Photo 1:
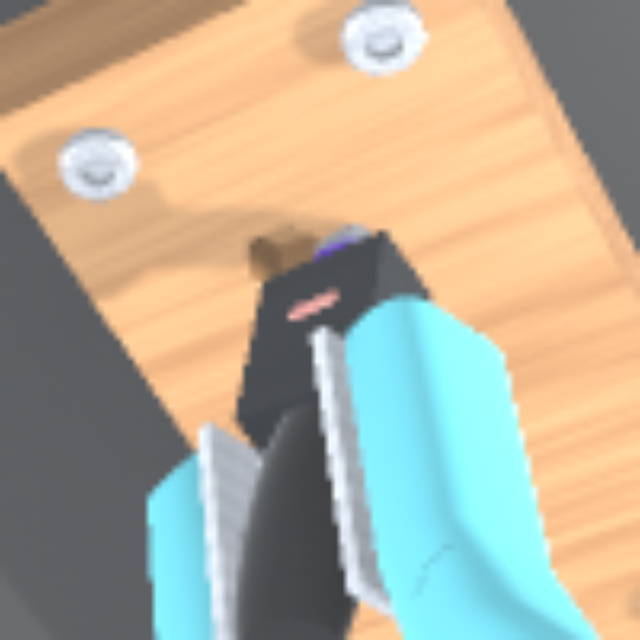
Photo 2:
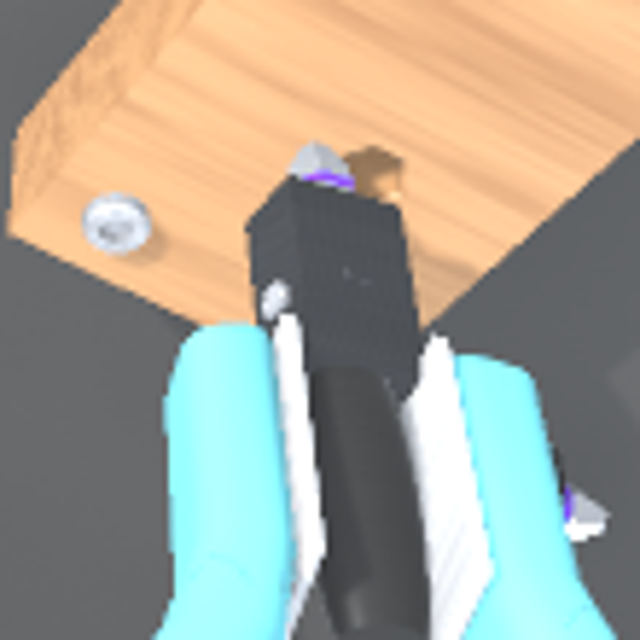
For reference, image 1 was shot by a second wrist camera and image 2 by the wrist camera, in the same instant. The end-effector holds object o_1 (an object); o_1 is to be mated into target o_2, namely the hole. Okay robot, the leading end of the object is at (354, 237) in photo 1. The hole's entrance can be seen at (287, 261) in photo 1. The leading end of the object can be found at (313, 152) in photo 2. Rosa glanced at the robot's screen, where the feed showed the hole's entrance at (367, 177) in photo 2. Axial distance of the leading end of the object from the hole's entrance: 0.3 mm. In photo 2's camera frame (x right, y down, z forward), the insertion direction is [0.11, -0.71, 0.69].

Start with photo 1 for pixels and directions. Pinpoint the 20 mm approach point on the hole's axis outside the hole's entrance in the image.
(307, 471)

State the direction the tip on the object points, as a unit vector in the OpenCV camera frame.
[0.28, -0.60, 0.75]

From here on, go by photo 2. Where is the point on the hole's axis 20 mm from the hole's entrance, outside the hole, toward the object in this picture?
(386, 395)

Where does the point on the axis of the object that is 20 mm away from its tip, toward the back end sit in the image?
(348, 400)

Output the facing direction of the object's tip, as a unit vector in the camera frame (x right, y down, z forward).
[0.03, -0.81, 0.59]

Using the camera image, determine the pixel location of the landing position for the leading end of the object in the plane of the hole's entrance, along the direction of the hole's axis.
(313, 148)

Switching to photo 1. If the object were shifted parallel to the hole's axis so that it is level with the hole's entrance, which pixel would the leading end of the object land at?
(354, 234)

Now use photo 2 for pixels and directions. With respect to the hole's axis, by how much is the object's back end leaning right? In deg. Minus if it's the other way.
3

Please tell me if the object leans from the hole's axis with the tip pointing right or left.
Left

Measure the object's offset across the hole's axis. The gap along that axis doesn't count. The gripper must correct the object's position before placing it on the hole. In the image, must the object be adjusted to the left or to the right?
To the right

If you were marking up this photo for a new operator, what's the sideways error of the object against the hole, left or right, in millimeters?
Left, 3.4 mm

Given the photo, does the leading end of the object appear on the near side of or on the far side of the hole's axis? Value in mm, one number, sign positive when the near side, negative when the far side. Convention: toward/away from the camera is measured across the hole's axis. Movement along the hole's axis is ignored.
2.9

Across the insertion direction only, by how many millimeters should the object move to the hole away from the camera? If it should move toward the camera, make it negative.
+2.9 mm

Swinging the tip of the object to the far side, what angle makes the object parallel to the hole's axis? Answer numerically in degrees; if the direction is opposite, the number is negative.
9

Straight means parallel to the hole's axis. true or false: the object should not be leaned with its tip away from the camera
false

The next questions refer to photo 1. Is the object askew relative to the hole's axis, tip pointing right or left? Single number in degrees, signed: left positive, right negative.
-9

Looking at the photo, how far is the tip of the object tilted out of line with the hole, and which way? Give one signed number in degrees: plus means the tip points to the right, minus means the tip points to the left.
9°
